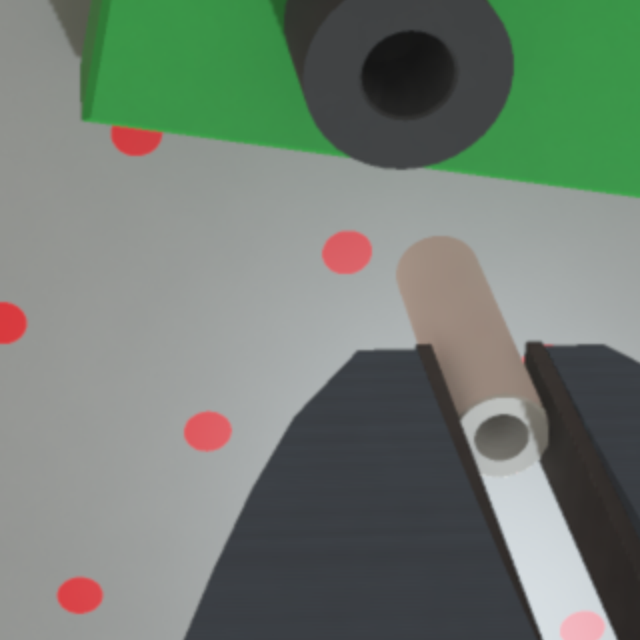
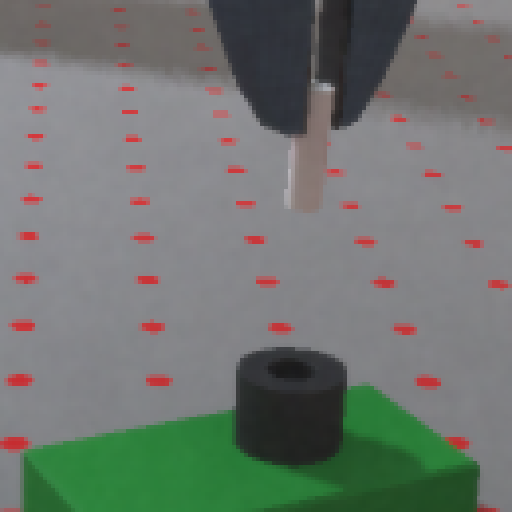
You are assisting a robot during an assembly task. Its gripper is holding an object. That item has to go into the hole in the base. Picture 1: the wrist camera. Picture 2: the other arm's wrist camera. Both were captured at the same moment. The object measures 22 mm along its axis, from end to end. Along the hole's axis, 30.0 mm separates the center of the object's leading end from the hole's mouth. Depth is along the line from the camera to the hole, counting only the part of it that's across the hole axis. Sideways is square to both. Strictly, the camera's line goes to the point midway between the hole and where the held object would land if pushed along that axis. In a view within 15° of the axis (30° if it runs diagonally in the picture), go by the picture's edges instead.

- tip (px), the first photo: (437, 272)
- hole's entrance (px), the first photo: (408, 75)
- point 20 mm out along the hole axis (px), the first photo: (455, 171)
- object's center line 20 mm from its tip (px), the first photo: (494, 418)
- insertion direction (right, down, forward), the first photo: [-0.02, -0.36, 0.93]
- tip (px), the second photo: (303, 205)
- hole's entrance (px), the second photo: (292, 369)
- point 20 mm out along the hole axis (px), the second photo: (298, 267)
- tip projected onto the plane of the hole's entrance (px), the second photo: (293, 358)
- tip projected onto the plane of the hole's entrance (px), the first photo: (370, 111)
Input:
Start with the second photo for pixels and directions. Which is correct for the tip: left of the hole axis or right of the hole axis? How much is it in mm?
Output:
0 mm
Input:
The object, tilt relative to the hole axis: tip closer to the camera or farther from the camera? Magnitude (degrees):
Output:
farther, 0.2°
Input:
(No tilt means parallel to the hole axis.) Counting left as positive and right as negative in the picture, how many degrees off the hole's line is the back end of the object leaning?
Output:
-2.0°
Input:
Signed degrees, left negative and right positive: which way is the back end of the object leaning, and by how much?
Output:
+2.0°
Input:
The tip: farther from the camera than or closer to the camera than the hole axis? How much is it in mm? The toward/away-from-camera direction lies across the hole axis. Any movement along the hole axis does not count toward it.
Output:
farther, 5 mm
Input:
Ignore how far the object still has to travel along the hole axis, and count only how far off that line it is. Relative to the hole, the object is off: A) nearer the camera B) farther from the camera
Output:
B
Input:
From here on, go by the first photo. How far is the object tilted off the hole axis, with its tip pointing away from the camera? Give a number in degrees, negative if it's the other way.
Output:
+1.9
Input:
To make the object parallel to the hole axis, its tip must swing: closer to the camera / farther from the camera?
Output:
closer
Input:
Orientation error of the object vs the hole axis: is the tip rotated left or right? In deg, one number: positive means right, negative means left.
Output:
+0.6
